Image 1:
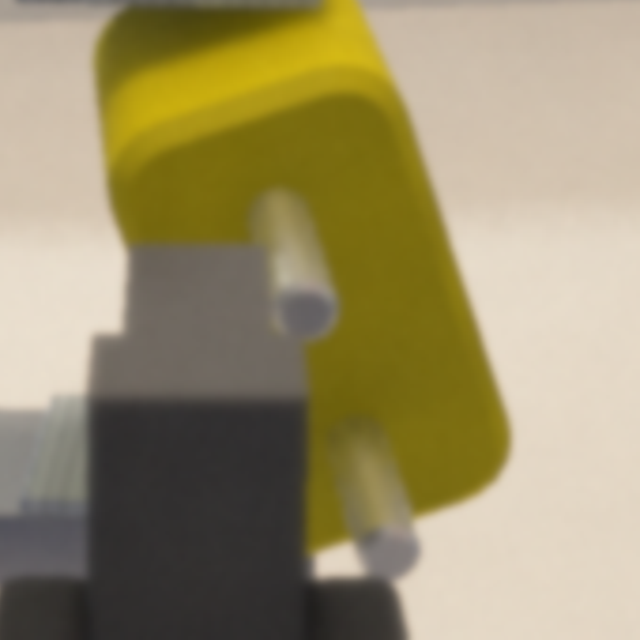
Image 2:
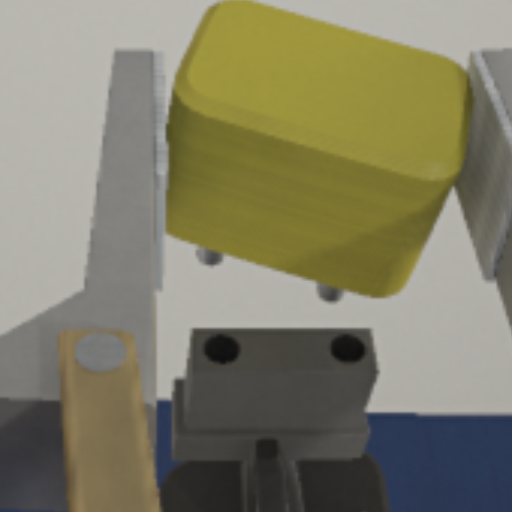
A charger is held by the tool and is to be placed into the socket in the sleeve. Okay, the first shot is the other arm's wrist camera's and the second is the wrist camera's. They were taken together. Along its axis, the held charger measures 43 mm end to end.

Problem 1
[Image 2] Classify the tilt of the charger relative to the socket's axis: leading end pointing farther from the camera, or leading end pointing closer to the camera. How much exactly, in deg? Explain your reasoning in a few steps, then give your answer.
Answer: Leading end at (269, 275)
30 mm back along its center line: (310, 147)
If it were straight, that would be at (296, 132)
The difference has a component of 10.7 px closer to the camera
At about 5.03 px/mm, that's 10.7 / 5.03 = 2.1 mm
Its tail end leans asin(2.1 / 30) = 4° that way, so its leading end points farther from the camera
Answer: farther, 4°
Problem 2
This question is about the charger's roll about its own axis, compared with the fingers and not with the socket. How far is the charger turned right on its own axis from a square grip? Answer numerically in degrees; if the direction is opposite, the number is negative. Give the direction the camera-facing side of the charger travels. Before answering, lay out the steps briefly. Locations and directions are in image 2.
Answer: Across its leading end, its midline runs from (196, 252) to (342, 296)
Square in the fingers, that would run from (193, 271) to (343, 277)
So it's rolled about 19° left
Answer: -19
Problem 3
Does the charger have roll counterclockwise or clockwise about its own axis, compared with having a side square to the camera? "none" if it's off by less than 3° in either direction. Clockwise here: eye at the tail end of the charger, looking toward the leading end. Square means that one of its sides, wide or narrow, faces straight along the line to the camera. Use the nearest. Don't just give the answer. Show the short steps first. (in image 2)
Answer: Across its leading end, its midline runs from (196, 252) to (342, 296)
Square to the camera, that would run from (196, 252) to (342, 296)
So it's rolled about 0°
Answer: none
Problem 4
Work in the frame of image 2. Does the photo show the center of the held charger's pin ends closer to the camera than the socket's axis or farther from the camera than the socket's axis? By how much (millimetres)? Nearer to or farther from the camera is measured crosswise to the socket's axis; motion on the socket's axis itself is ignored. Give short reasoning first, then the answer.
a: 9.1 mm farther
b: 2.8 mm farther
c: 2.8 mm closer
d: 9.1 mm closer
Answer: Image 2: leading end at (269, 275), socket at (285, 349)
Image 1: leading end at (348, 438), socket at (197, 447)
Let g be the gap along the axis, d the offset away from image 2's camera, and s the offset to the right in image 2
s ≈ -4.7 mm
In image 2 it looks 10.7 mm out along the axis: 0.6 g + 0.8 d + 0.02 s = 10.7
In image 1 it looks 10.0 mm across the axis (right is positive): 0.97 d - 0.25 s = 10.0
Solving: g = 5.9 mm, d = 9.1 mm
Answer: a
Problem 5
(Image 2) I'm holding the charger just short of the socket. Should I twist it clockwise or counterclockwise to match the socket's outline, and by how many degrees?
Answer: Counterclockwise, 18 degrees.
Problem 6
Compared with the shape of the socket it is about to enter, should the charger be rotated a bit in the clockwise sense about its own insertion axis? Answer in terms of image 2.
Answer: No
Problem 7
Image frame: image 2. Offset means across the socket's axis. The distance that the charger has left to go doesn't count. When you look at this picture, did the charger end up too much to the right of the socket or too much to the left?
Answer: left
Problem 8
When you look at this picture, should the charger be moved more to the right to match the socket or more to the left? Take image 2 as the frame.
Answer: right
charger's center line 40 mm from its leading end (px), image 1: (276, 185)
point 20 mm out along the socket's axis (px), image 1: (197, 313)
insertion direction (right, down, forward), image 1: [0.00, 0.17, -0.99]
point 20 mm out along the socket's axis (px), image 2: (305, 265)
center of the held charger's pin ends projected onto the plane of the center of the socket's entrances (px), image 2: (264, 298)
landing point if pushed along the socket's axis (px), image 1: (354, 481)
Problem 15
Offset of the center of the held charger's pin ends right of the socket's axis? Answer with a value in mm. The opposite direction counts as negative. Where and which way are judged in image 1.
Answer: +9.8
